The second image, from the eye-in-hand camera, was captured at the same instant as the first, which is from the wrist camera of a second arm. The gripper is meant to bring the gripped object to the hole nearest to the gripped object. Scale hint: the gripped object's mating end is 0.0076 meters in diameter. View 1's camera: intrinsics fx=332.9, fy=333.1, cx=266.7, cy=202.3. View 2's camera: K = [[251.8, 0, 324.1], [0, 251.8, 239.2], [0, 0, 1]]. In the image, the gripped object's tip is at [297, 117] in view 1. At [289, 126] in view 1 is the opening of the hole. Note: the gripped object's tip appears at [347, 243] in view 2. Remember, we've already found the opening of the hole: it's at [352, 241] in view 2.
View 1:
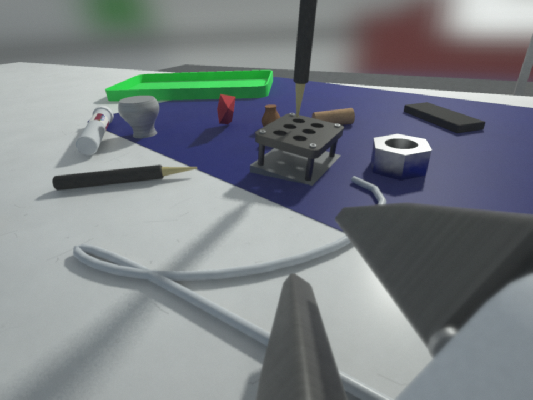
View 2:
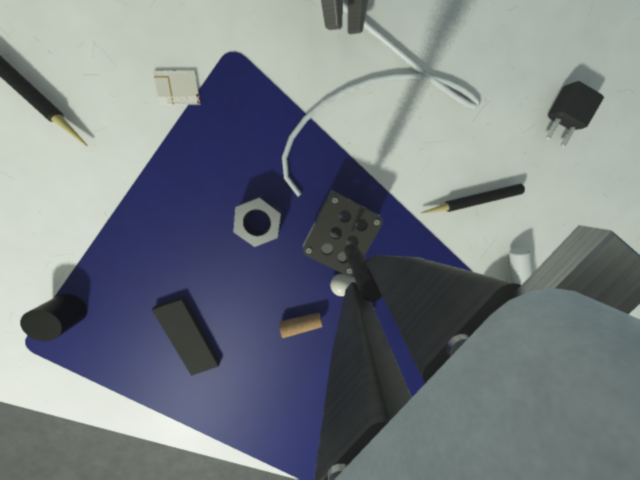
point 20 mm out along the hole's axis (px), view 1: [292, 101]
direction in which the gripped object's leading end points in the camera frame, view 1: [-0.04, 0.82, 0.57]
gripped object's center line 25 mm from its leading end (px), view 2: [351, 249]
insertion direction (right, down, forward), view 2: [0.00, -0.21, 0.98]
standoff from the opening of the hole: 8 mm
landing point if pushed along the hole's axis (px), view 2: [346, 241]
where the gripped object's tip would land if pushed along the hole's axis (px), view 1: [296, 127]

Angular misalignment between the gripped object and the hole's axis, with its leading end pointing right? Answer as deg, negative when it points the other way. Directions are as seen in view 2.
-1

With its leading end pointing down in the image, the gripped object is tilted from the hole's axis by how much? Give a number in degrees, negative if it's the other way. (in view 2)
1

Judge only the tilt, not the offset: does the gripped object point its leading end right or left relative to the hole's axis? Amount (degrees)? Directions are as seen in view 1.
right, 1°
